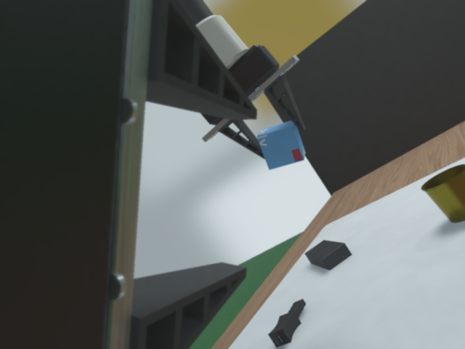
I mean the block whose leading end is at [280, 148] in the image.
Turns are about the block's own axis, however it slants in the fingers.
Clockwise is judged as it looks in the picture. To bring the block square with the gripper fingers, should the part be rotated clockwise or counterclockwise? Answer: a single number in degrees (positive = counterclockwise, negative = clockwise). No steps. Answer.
22
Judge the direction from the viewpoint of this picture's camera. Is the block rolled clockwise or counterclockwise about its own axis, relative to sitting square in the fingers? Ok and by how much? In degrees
22 degrees clockwise
